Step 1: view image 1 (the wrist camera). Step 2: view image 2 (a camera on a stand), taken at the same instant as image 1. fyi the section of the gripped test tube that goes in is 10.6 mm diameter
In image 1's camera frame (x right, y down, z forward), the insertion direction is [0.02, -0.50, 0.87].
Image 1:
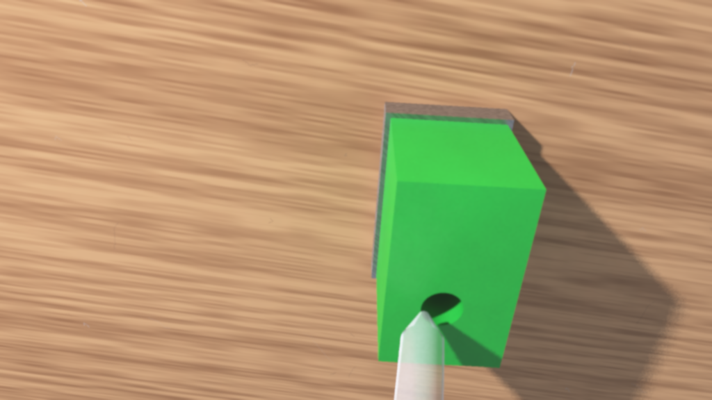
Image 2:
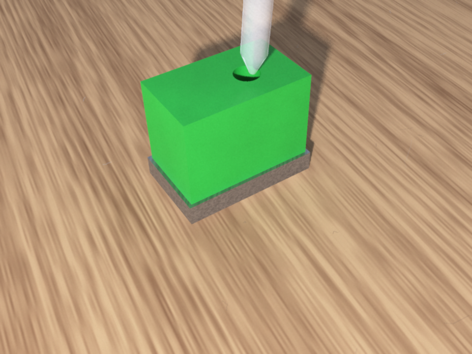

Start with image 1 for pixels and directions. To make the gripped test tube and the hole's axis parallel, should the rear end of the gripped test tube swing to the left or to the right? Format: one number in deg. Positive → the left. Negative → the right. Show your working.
Leading end at [424, 315]
20 mm back along its center line: [420, 372]
If it were straight, that would be at [431, 374]
The difference has a component of 10.9 px to the left
At about 4.38 px/mm, that's 10.9 / 4.38 = 2.5 mm
Its rear end leans asin(2.5 / 20) = 7° that way, so its leading end points to the right
Answer: -7
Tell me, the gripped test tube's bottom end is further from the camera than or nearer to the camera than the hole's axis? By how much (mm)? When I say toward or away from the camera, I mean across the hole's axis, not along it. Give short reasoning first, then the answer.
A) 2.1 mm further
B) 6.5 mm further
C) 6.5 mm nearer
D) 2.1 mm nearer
Image 1: leading end at [424, 315], hole at [441, 309]
Image 2: leading end at [252, 72], hole at [246, 73]
Let g be the gap along the axis, d the offset away from image 1's camera, and s the offset to the right in image 1
s ≈ -4.9 mm
In image 1 it looks 0.8 mm out along the axis: 0.66 g + 0.75 d + 0.02 s = 0.8
In image 2 it looks 2.2 mm across the axis (right is positive): 0.68 d - 0.74 s = 2.2
Solving: g = 3.7 mm, d = -2.1 mm
Answer: D
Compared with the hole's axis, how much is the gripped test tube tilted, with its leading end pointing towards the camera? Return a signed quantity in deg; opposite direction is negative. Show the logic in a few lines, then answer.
If it were straight, the gripped test tube would be seen about 42° from end-on
It's seen about 41° from end-on
Its rear end leans 42 - 41 = 1° nearer to the camera, so its leading end points further from the camera
Answer: -1
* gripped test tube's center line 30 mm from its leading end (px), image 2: [258, 5]
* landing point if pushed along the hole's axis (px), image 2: [252, 80]
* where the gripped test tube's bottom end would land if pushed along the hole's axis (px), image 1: [422, 305]
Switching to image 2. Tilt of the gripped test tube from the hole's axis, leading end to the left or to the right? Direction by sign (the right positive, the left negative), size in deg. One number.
-4
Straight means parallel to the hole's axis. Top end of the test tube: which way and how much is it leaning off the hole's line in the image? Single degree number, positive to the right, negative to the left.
4°
